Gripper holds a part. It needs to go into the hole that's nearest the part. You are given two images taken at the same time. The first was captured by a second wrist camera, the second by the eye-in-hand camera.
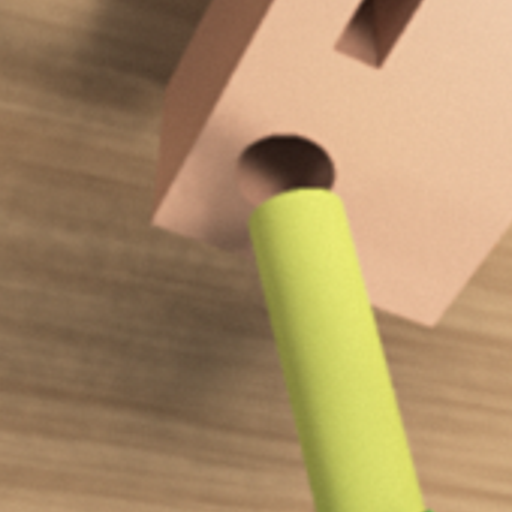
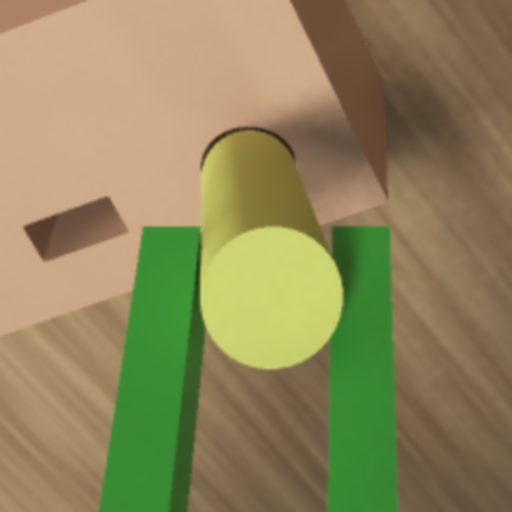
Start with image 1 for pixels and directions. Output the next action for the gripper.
Tilt the part's rear end 12° to the left and 23° toward the viewer, pivoting on its tip. Shift the part 0.11 cm to the left and 0.19 cm toward the viewer. Then guide it straight in.

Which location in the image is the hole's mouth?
(285, 174)

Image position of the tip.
(295, 214)

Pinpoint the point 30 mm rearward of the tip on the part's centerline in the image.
(355, 452)

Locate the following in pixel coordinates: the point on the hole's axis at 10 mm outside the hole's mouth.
(285, 227)

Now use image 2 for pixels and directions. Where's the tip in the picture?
(249, 177)

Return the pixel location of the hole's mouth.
(249, 167)

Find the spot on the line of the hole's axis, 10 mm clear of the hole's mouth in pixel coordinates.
(244, 215)

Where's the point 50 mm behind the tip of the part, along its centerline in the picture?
(266, 266)

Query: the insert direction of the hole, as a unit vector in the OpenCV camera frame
[0.00, -0.43, 0.90]

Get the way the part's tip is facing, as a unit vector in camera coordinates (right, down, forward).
[-0.09, 0.00, 1.00]

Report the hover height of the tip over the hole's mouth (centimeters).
0.54 cm

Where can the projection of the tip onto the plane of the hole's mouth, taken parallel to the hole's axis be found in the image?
(251, 152)

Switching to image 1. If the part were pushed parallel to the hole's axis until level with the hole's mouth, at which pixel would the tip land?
(295, 187)
